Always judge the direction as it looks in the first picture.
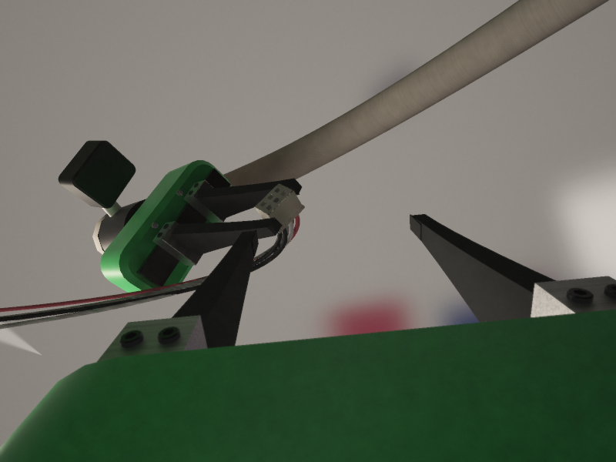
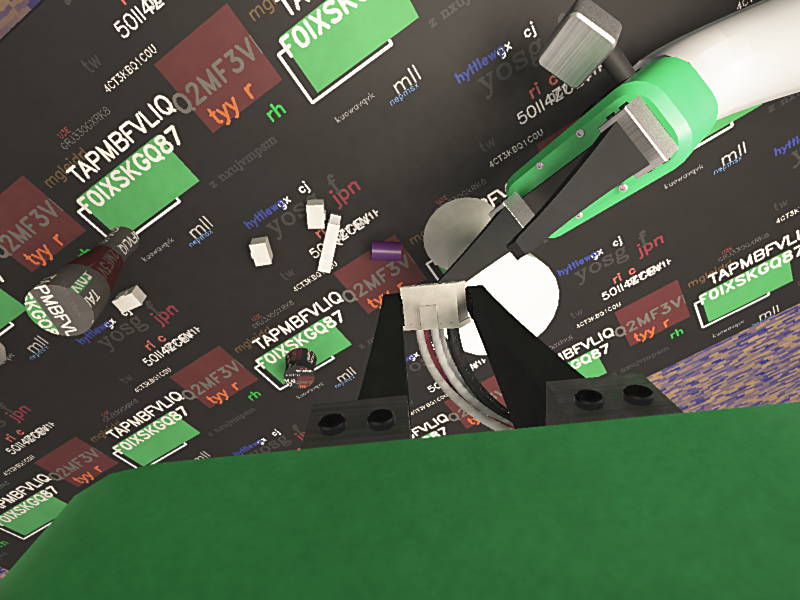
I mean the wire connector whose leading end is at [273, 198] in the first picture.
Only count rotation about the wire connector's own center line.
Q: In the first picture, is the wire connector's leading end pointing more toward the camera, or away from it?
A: toward

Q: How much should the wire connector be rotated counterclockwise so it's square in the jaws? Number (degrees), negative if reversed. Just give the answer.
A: 21
